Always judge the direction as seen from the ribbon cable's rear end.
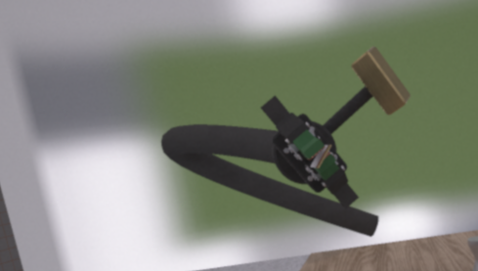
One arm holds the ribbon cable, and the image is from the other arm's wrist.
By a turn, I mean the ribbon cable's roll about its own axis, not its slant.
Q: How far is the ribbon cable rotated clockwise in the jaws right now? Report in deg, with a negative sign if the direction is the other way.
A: 20
